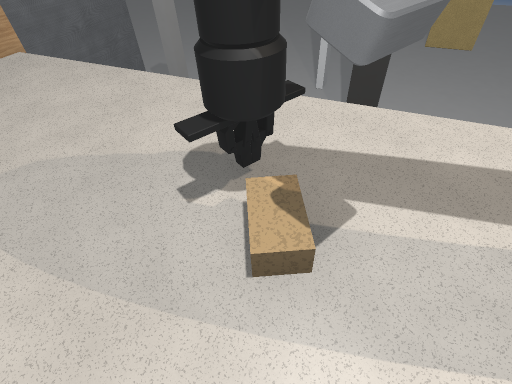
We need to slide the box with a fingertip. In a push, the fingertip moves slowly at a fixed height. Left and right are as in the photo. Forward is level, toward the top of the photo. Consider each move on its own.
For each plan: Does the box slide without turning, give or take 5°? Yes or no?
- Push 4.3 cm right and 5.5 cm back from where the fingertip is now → No
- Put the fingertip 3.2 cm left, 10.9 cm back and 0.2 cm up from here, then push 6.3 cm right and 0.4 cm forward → No
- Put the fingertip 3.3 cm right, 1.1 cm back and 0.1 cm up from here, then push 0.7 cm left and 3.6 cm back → Yes
